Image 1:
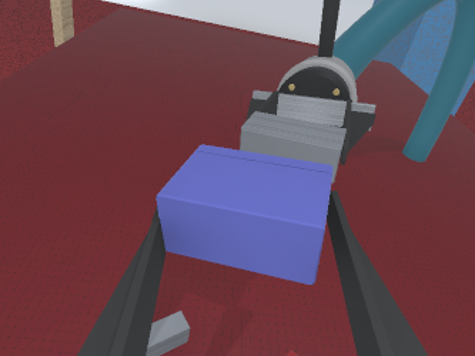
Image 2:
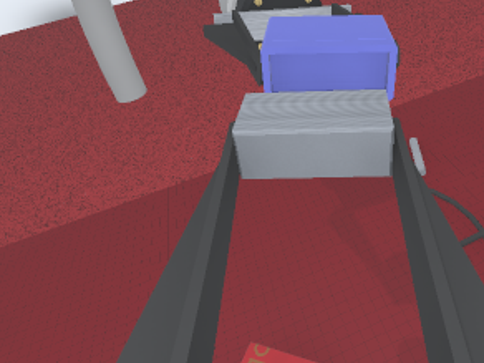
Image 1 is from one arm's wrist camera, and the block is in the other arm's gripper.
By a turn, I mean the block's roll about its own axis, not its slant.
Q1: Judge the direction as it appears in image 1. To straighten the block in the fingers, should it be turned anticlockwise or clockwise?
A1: Anticlockwise
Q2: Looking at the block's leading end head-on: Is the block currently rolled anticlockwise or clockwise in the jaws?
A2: Clockwise
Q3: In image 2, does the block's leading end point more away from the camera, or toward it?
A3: Away
